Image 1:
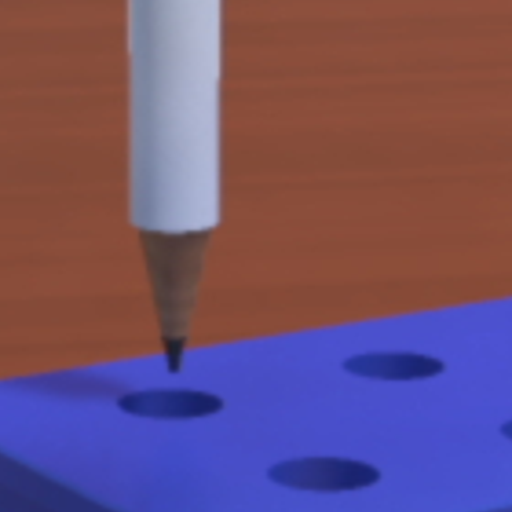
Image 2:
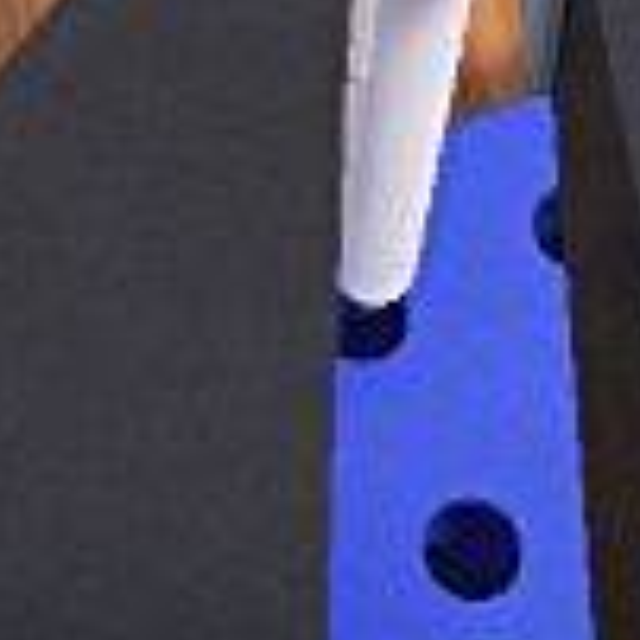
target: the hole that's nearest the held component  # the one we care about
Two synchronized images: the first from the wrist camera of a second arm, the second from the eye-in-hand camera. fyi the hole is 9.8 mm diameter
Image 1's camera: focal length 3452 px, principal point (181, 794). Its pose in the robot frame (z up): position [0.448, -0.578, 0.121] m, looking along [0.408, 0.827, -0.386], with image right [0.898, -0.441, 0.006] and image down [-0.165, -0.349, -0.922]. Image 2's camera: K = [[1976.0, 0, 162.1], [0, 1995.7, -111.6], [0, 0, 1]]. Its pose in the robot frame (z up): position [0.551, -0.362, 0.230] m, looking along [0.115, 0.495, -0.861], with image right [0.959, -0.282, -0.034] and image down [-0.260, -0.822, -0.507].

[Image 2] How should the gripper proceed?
It's lined up and straight, so push it straight in.
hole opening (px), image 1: (170, 403)
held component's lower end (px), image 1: (173, 371)
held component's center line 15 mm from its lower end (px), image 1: (173, 209)
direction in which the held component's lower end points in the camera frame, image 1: [0.00, 0.92, 0.39]
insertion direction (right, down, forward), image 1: [-0.01, 0.92, 0.39]
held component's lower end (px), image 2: (366, 311)
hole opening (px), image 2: (362, 316)
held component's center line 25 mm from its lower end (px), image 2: (379, 221)
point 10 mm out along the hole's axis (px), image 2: (367, 283)
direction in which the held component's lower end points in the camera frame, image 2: [0.04, 0.50, 0.86]
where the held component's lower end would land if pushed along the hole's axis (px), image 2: (364, 321)
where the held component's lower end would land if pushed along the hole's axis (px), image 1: (173, 405)

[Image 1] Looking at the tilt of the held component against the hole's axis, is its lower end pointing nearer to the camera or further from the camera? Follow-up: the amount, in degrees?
0°
